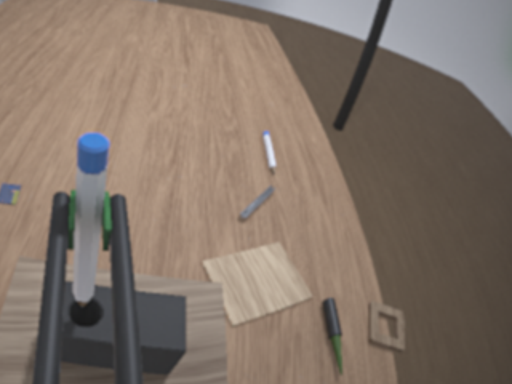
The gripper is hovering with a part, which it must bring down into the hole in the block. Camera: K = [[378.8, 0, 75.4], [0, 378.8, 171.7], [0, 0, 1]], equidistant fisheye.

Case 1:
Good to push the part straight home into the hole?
Yes. It's lined up and straight, so slide it straight in.
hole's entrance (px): [85, 311]
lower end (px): [82, 306]
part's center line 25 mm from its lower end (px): [84, 280]
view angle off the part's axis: 28 deg
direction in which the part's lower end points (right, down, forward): [-0.02, 0.75, 0.66]
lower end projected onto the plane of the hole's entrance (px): [81, 311]
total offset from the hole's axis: 2 mm
